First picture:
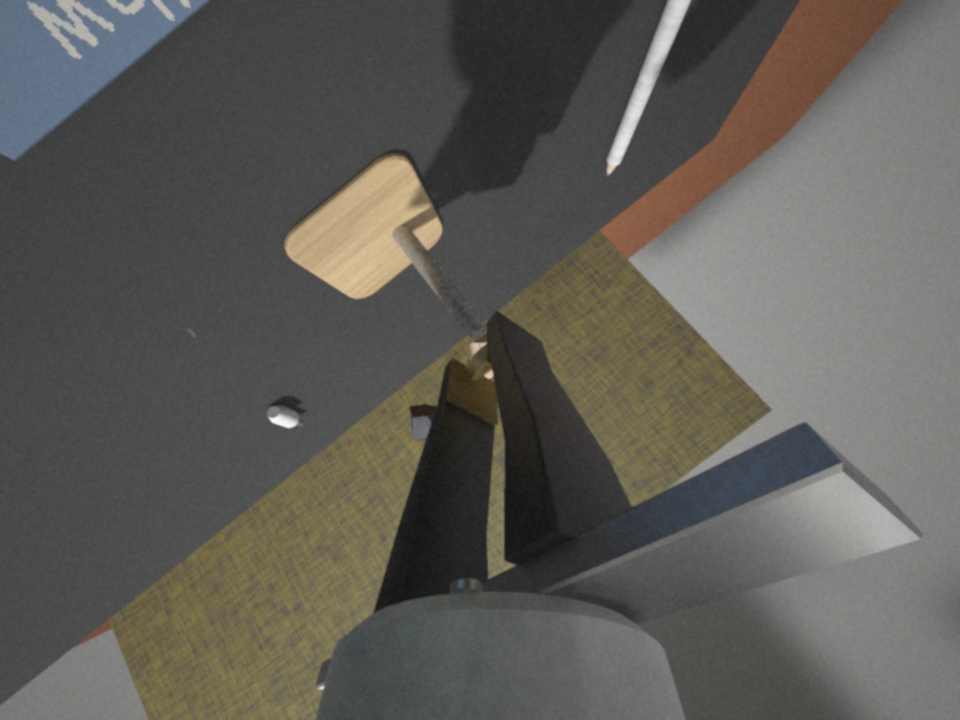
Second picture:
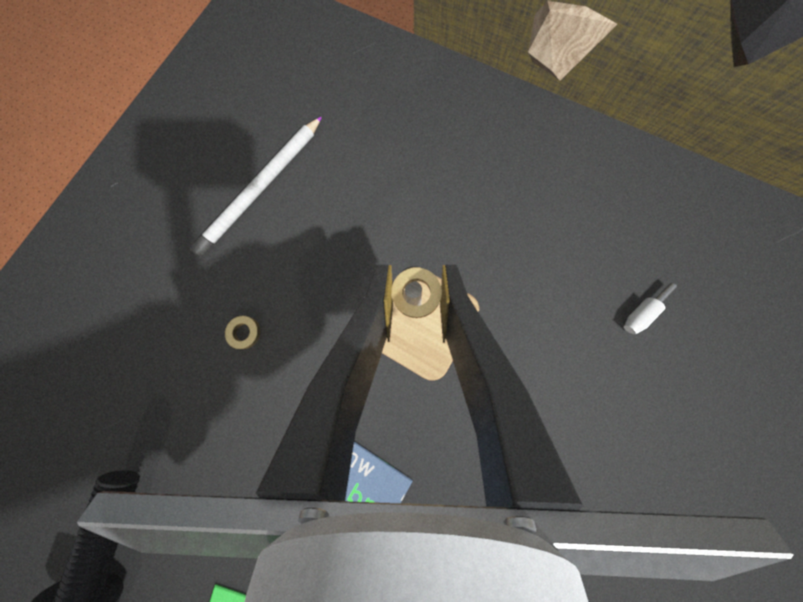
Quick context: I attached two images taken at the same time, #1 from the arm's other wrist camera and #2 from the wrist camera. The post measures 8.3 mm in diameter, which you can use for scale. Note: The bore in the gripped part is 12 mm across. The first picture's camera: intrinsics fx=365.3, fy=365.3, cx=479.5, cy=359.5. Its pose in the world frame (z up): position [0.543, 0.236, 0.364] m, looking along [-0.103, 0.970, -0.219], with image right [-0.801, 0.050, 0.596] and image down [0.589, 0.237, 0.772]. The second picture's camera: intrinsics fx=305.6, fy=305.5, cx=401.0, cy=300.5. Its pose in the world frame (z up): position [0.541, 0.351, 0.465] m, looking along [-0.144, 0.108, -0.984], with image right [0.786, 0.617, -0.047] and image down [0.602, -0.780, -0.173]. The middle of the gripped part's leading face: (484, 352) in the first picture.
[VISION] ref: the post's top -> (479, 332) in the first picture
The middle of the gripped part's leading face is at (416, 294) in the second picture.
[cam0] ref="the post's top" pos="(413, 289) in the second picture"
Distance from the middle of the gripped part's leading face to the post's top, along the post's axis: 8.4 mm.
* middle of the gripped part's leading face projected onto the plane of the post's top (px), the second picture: (416, 298)
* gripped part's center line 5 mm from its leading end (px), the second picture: (416, 291)
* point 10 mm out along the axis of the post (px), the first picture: (495, 351)

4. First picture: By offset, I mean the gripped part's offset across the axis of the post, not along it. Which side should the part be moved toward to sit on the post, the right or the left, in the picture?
right

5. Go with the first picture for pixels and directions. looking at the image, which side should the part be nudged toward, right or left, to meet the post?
right
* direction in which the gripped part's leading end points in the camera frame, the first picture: [-0.62, -0.75, 0.21]
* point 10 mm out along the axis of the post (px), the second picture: (413, 284)
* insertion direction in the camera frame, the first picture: [-0.60, -0.77, 0.22]
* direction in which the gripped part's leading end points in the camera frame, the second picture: [0.07, 0.20, 0.98]

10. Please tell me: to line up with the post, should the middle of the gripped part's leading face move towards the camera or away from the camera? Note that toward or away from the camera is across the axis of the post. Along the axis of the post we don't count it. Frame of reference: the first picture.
away
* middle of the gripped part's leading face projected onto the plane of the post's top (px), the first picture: (471, 336)

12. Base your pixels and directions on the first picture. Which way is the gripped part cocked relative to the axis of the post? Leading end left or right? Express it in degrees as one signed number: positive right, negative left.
-2

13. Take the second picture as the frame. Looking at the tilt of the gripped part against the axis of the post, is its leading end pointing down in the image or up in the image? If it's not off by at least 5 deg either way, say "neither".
neither

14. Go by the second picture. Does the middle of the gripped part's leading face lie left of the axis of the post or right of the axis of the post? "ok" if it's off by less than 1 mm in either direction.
right

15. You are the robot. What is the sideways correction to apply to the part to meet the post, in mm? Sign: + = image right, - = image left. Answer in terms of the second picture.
-1.4 mm

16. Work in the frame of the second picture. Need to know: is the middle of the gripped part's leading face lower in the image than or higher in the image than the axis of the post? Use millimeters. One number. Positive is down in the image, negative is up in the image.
4.1

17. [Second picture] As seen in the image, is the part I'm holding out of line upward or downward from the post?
downward
